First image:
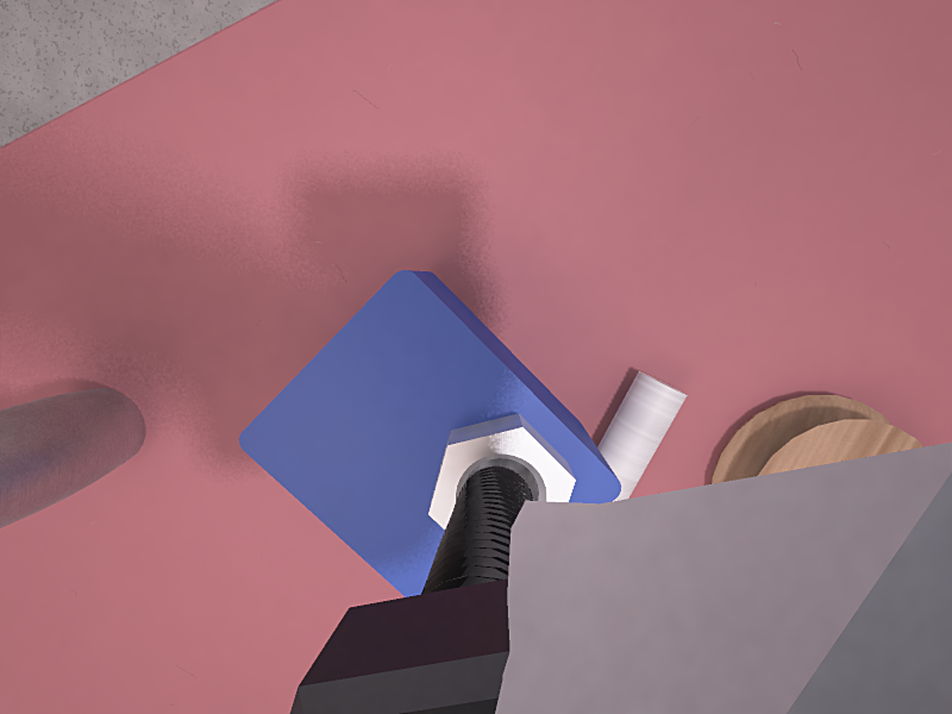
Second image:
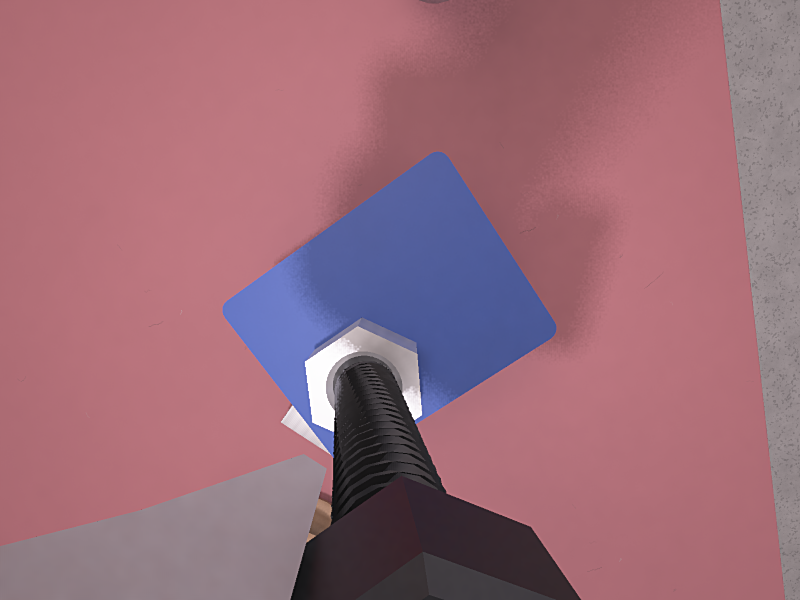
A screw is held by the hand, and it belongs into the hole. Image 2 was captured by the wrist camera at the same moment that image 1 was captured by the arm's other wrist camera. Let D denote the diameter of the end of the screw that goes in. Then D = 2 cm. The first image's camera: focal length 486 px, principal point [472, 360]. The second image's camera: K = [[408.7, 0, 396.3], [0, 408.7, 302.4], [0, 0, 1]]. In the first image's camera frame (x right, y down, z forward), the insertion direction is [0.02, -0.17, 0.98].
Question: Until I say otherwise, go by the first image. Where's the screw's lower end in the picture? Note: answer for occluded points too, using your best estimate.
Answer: [496, 501]

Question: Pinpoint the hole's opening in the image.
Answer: [501, 497]

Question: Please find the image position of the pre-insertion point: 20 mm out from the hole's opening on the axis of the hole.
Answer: [504, 536]

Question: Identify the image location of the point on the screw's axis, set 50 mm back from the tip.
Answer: [484, 596]

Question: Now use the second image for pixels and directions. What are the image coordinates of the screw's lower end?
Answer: [366, 390]

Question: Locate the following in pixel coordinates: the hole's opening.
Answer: [364, 388]

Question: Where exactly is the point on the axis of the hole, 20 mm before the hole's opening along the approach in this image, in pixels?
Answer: [356, 416]

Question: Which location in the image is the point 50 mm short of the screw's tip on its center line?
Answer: [383, 479]

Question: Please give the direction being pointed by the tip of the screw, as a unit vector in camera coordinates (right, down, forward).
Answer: [-0.14, -0.13, 0.98]

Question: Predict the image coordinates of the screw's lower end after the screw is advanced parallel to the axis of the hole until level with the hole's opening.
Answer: [367, 384]

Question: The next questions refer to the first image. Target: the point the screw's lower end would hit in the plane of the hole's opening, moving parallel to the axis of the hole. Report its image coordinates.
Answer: [495, 494]

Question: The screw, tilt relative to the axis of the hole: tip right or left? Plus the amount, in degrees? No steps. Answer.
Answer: Right, 3°

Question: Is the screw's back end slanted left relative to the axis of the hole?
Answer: Yes

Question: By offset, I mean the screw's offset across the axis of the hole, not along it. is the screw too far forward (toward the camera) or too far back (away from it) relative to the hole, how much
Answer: too far forward, 1.1 mm

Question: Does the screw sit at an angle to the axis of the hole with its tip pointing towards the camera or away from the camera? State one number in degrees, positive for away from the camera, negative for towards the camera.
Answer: 9

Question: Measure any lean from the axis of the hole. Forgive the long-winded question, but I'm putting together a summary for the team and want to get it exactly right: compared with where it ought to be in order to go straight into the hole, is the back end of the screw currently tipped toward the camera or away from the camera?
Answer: Toward

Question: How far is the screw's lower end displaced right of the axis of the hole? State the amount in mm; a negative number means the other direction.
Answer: -1.4

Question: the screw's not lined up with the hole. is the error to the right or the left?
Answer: to the left
